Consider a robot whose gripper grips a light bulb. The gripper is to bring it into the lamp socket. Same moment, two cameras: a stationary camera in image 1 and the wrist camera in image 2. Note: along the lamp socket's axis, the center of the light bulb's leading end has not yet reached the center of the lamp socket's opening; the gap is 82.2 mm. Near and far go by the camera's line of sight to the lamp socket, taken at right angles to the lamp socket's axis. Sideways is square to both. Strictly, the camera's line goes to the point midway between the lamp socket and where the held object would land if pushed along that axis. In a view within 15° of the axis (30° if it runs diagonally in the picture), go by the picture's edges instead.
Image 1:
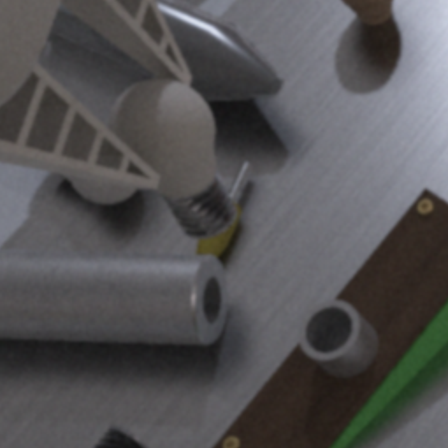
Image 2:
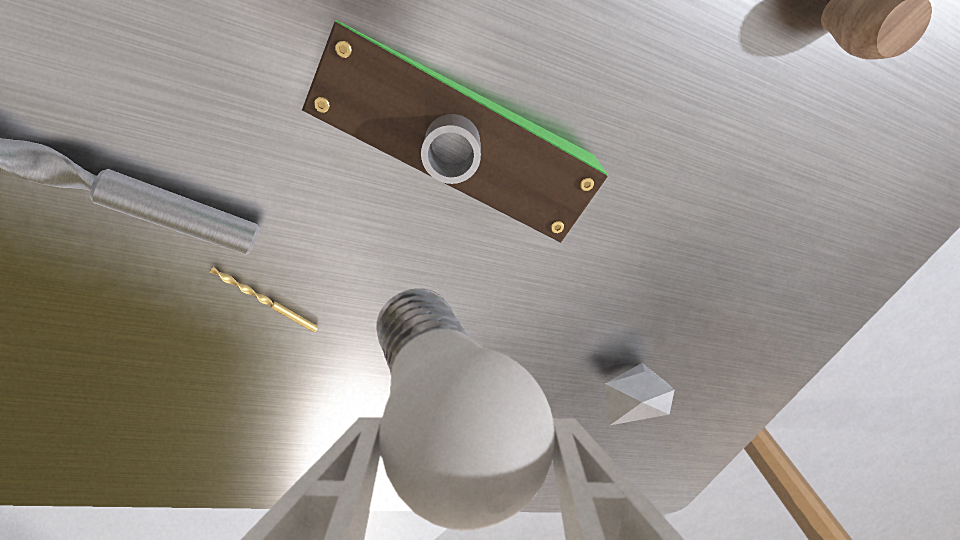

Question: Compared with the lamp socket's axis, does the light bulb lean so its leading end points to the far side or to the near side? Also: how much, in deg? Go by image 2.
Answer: far side, 6°
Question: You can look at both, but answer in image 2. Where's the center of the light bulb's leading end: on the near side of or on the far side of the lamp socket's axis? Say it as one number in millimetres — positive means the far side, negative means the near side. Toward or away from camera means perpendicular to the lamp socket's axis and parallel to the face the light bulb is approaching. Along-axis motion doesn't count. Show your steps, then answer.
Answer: Image 2: leading end at x=413, y=320, lamp socket at x=450, y=155
Image 1: leading end at x=209, y=220, lamp socket at x=328, y=329
Let g be the gap along the axis, d the offset away from image 2's camera, and s the offset to the right in image 2
s ≈ -2.9 mm
In image 2 it looks 29.5 mm out along the axis: 0.3 g + 0.95 d + 0.03 s = 29.5
In image 1 it looks 38.3 mm out along the axis: 0.53 g - 0.77 d + 0.37 s = 38.3
Solving: g = 81.9 mm, d = 5.3 mm
So: 5.3
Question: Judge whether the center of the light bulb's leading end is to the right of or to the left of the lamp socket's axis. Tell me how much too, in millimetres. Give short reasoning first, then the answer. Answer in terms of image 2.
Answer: Leading end at x=413, y=320, lamp socket at x=450, y=155
Gap along the axis ≈ 82.2 mm
Pushed straight in, it lands at x=439, y=169
Its miss has a component of 9.3 px left
Scale that way ≈ 3.17 px/mm
Offset = 9.3 / 3.17 = 2.9 mm
So: left, 2.9 mm
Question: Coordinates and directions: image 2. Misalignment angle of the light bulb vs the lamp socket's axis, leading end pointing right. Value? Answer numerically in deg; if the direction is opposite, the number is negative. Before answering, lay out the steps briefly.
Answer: Leading end at x=413, y=320
30 mm back along its center line: x=470, y=440
If it were straight, that would be at x=389, y=458
The difference has a component of 77.3 px right
At about 7.74 px/mm, that's 77.3 / 7.74 = 10.0 mm
Its rear end leans asin(10.0 / 30) = 19° that way, so its leading end points left
So: -19
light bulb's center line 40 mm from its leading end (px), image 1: x=141, y=91
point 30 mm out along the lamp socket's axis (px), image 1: x=286, y=289
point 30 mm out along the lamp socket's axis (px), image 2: x=446, y=190
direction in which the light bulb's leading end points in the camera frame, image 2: [-0.36, -0.44, 0.83]
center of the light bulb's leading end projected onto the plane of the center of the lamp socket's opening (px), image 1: x=340, y=342
